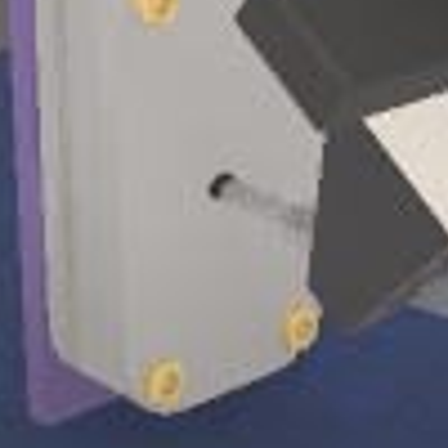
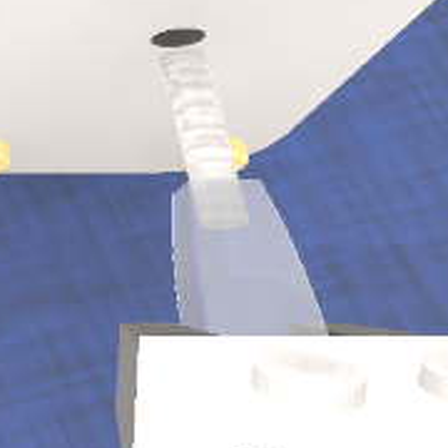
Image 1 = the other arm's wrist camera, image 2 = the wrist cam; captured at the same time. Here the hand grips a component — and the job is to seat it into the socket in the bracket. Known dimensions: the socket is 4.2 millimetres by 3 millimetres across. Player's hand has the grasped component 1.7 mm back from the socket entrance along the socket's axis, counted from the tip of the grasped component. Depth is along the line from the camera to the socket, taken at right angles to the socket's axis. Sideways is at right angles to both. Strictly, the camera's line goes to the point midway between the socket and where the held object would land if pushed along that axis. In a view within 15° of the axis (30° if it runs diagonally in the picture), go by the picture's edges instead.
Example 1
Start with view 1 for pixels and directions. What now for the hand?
It's lined up and straight, so guide it straight in.
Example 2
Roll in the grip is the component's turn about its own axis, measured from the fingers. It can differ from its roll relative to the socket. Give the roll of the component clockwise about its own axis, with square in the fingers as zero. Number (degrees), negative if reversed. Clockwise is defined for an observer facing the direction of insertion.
0
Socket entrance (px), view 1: x=222, y=186
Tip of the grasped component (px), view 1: x=231, y=189
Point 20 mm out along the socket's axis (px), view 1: x=336, y=232
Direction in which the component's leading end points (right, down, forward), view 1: [-0.65, -0.26, 0.71]
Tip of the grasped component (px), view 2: x=182, y=55
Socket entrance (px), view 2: x=177, y=38
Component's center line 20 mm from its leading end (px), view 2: x=239, y=282
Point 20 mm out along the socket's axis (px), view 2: x=234, y=262
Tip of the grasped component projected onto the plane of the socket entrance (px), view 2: x=177, y=38
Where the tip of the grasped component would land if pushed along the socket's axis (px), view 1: x=222, y=186
